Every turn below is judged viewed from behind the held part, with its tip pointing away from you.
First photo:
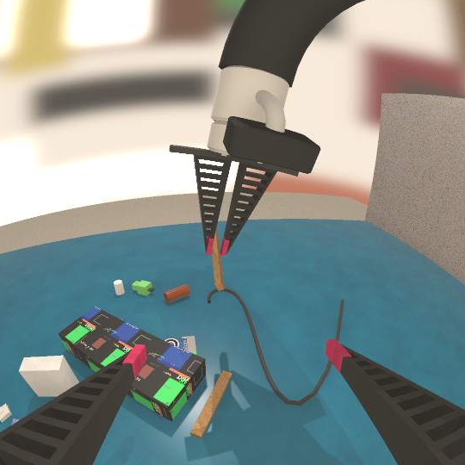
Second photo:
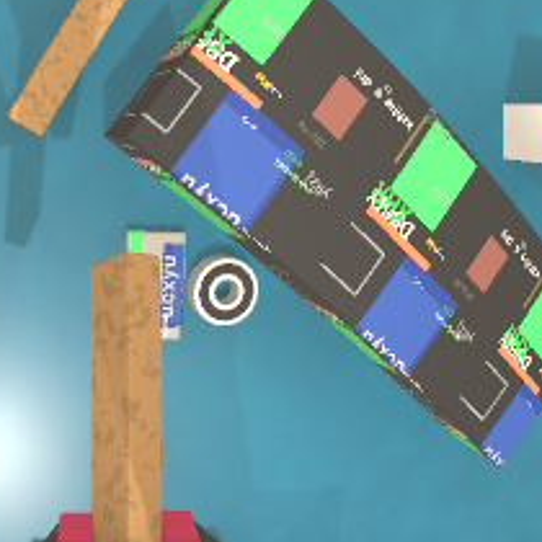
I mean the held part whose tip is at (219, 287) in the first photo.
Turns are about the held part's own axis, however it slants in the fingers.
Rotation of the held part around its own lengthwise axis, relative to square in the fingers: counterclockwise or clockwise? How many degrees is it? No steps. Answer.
clockwise, 31°

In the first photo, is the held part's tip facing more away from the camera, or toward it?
toward
